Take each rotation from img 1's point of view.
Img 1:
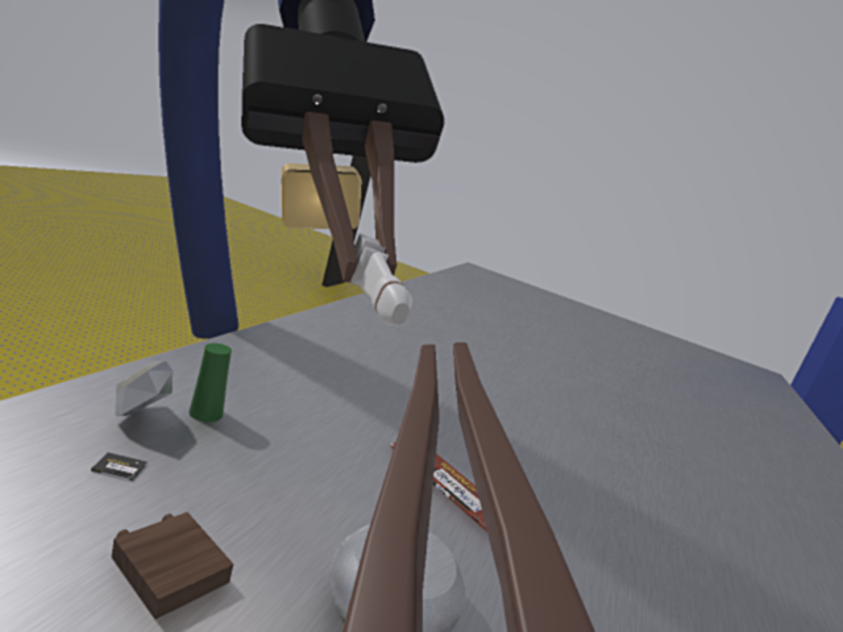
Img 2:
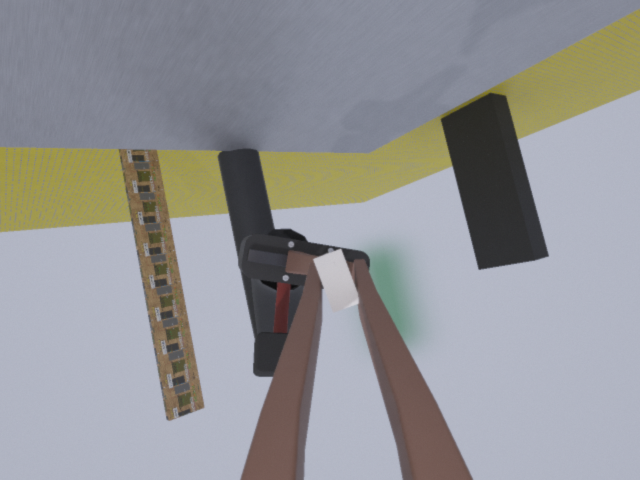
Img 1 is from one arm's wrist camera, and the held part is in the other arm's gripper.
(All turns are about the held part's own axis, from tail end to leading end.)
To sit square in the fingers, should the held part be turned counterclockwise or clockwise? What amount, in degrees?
17 degrees counterclockwise
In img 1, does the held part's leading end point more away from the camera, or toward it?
Toward
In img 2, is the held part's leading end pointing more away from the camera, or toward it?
Away
